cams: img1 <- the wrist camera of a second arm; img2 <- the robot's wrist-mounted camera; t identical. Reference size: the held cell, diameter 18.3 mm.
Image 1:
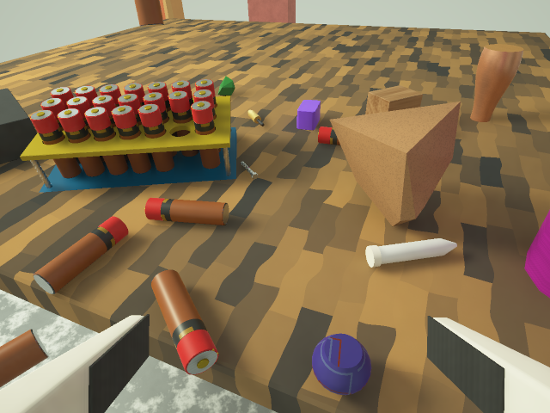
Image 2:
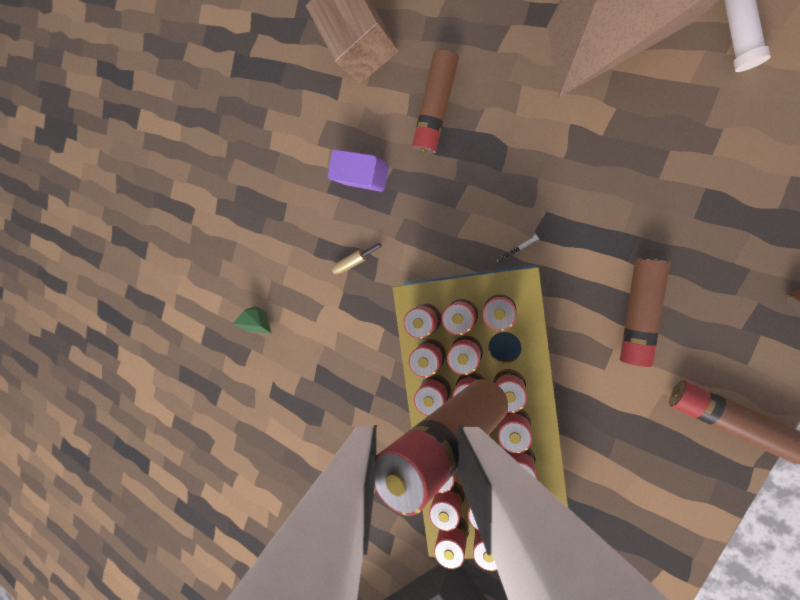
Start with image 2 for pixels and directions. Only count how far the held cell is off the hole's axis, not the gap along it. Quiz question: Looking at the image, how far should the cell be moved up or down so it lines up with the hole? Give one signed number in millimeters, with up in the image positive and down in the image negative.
+5.6 mm
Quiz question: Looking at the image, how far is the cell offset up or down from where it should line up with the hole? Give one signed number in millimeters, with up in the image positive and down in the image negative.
-5.6 mm
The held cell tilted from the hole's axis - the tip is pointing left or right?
Right
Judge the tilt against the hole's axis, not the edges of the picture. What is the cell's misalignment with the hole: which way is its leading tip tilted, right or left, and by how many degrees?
Right, 19 degrees
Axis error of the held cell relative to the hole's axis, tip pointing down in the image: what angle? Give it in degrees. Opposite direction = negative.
-4
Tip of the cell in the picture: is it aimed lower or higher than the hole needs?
higher
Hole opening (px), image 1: (180, 131)
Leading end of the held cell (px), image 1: (152, 25)
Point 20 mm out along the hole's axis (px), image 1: (175, 111)
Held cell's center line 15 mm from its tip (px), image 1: (147, 3)
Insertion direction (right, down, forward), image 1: [0.02, 0.72, 0.69]
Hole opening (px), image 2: (504, 347)
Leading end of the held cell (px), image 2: (486, 400)
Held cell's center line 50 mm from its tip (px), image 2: (424, 457)
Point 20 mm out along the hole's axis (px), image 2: (504, 354)
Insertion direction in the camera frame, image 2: [0.25, -0.07, 0.97]
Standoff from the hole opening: 90.1 mm
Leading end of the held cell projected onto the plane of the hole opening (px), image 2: (492, 356)
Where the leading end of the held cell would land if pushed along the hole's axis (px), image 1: (176, 126)
